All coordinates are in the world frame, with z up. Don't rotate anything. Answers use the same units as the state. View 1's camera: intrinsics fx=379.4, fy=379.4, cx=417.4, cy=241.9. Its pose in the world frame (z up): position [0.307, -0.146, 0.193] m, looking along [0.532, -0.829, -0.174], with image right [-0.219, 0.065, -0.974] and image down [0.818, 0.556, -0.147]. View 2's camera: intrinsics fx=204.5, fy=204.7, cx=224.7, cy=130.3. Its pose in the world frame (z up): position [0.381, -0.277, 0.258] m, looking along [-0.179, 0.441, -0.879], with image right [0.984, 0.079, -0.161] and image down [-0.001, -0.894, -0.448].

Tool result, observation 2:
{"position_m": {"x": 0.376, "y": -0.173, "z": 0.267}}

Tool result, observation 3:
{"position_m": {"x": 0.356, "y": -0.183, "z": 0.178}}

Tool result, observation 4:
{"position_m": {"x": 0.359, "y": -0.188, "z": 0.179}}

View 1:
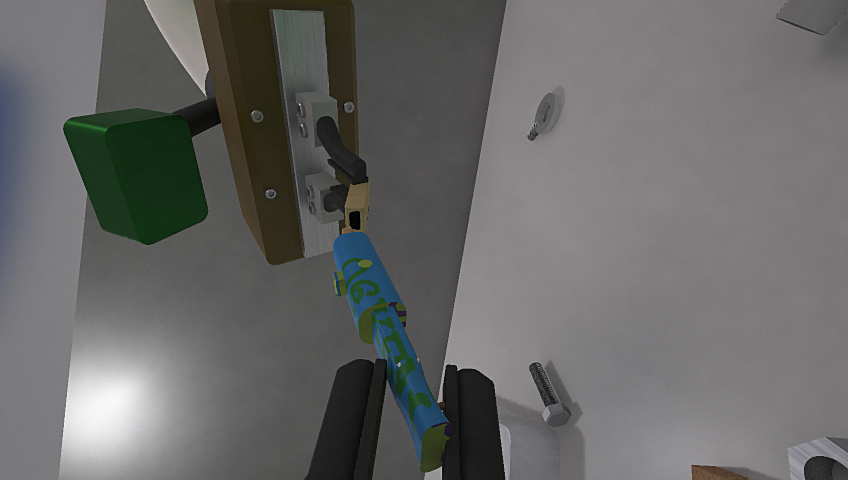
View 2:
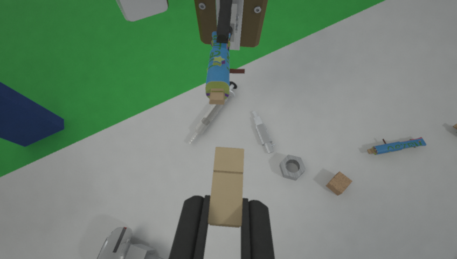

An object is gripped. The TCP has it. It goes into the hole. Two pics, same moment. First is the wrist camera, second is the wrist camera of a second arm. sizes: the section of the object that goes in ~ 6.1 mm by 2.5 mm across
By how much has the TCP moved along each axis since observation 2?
{"x": -0.017, "y": -0.015, "z": -0.088}
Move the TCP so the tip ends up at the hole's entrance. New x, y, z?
{"x": 0.365, "y": -0.207, "z": 0.177}
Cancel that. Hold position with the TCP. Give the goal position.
{"x": 0.359, "y": -0.188, "z": 0.179}
